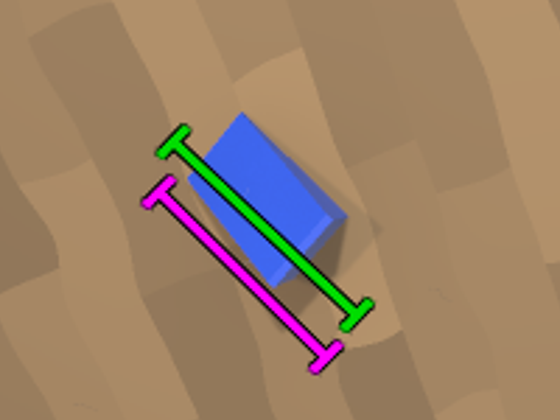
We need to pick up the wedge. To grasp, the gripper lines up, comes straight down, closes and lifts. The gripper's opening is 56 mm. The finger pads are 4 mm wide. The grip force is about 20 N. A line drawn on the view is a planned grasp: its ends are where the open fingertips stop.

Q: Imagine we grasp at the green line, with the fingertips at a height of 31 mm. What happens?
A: The fingers miss it, and close on air.
